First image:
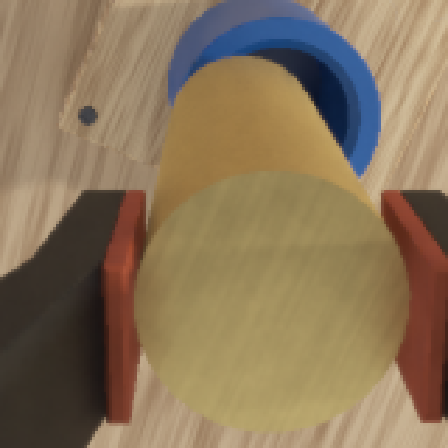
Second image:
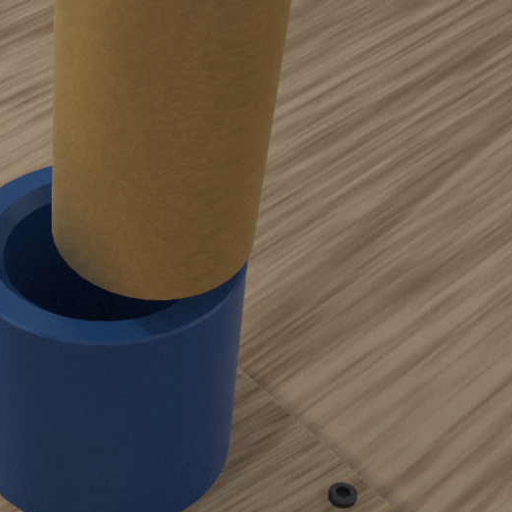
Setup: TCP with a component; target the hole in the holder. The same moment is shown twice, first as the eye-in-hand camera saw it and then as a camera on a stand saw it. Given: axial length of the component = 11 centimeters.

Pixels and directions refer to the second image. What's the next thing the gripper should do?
Tilt the component's rear end 5° further from the camera, pivoting on its tip. Shift the component 7.0 mm to the left and 4.0 mm further from the camera. Then guide it straight in.
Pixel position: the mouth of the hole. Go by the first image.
x=279, y=120
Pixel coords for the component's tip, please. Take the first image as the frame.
x=242, y=128
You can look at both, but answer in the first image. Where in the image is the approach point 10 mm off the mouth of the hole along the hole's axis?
x=285, y=132
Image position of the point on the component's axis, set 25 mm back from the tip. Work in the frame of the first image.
x=246, y=152
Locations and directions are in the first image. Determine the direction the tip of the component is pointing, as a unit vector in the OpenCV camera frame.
[0.00, -0.25, 0.97]
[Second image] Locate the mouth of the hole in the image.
x=103, y=243
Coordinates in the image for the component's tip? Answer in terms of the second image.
x=153, y=225
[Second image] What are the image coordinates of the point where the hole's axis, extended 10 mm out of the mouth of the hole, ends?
x=103, y=187
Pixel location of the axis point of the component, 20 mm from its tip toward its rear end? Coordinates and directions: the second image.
x=162, y=112
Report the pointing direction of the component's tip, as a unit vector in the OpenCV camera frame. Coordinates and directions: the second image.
[-0.03, 0.69, 0.72]
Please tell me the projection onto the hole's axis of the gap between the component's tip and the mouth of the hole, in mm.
6.6 mm
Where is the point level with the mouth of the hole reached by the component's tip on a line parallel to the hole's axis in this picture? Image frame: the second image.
x=151, y=262
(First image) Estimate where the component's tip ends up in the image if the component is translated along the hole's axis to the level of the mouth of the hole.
x=239, y=120
